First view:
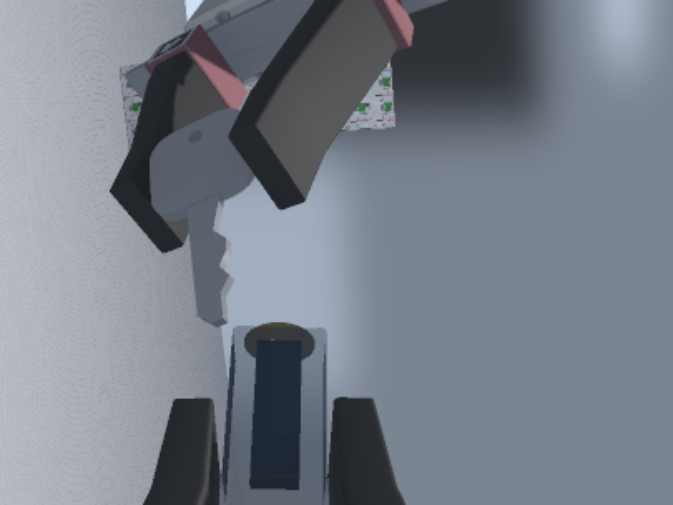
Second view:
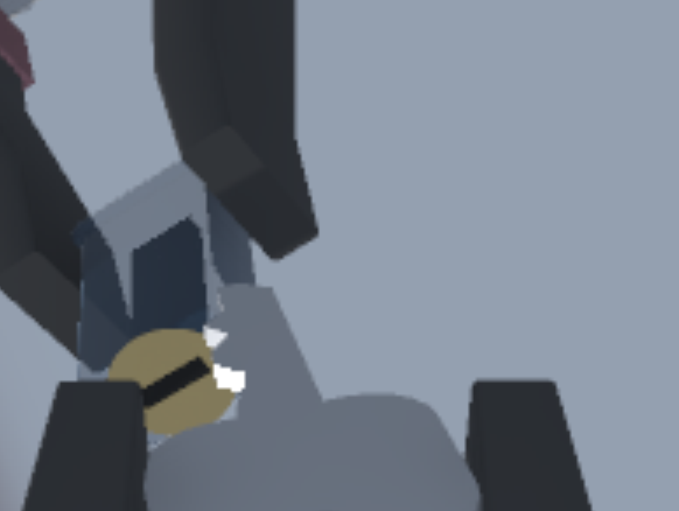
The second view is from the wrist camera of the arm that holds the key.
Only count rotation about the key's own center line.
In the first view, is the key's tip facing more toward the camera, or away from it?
toward

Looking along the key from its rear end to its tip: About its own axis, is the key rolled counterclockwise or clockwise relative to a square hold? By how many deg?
counterclockwise, 7°

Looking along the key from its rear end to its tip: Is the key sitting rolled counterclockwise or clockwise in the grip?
counterclockwise

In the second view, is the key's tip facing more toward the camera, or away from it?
away
